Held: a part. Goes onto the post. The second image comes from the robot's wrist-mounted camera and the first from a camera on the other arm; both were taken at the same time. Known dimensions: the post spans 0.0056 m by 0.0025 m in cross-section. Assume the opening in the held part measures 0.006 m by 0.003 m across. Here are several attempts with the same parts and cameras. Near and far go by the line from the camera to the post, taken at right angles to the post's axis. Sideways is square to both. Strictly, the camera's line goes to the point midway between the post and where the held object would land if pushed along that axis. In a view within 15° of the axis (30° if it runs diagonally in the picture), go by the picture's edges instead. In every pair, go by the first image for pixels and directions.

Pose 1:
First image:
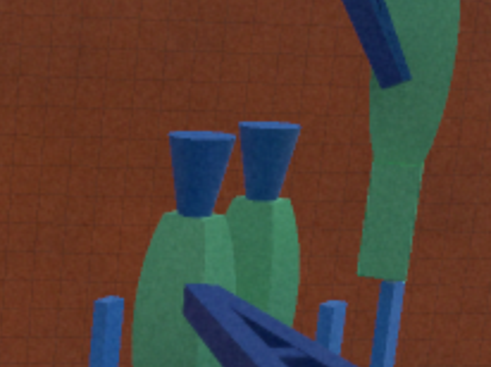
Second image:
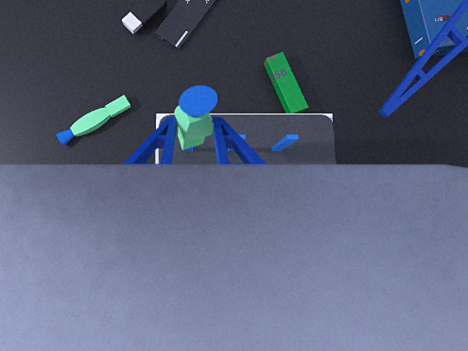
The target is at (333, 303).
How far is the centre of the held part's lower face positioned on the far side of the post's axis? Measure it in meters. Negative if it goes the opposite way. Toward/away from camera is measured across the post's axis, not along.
0.0255
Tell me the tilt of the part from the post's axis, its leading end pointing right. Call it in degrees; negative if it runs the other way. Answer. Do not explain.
-1
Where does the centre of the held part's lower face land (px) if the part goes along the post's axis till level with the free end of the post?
(381, 279)

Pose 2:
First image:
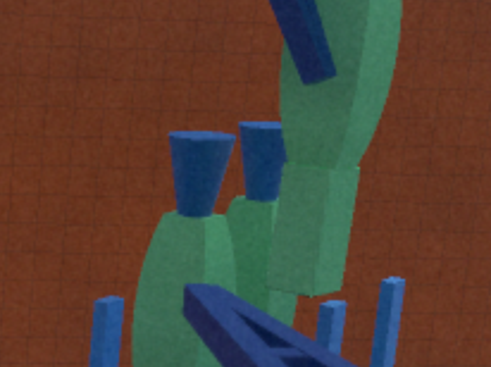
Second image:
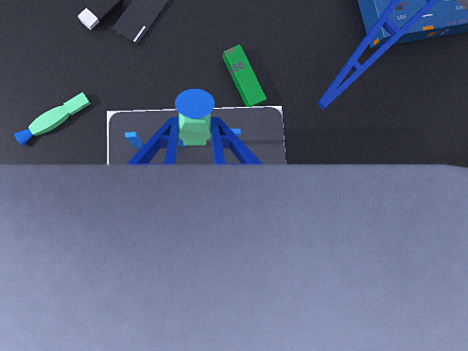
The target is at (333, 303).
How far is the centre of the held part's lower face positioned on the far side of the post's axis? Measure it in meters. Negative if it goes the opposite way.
-0.0044
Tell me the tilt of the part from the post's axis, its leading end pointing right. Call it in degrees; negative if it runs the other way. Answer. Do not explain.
-2
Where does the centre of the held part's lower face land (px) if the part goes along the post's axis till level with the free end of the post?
(301, 305)

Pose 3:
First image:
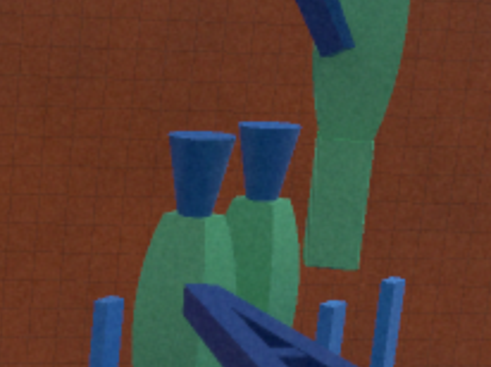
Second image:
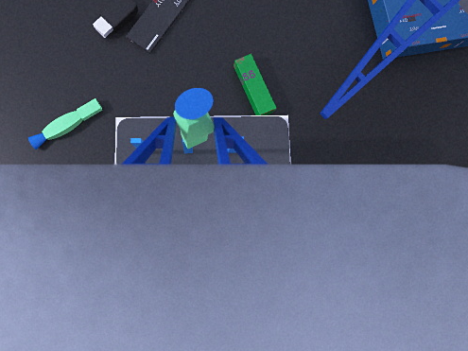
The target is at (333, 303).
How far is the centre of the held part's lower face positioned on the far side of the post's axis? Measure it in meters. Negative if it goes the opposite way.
-0.0035
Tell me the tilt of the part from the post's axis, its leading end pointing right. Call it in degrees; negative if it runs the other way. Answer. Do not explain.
0
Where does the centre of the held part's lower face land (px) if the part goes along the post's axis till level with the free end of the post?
(324, 306)

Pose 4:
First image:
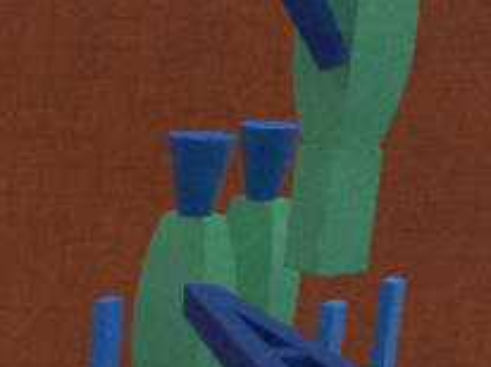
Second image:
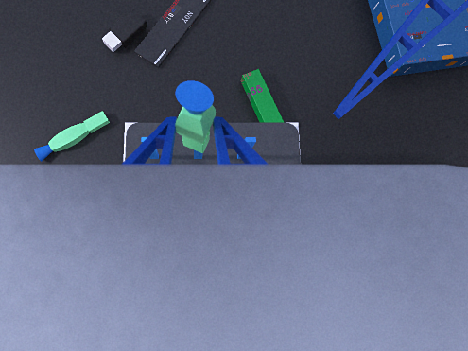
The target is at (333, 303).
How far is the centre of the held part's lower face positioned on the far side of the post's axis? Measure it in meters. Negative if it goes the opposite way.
0.0023
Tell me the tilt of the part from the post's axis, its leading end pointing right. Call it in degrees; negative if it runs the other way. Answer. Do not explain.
0
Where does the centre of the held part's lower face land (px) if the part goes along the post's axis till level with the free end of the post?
(320, 299)
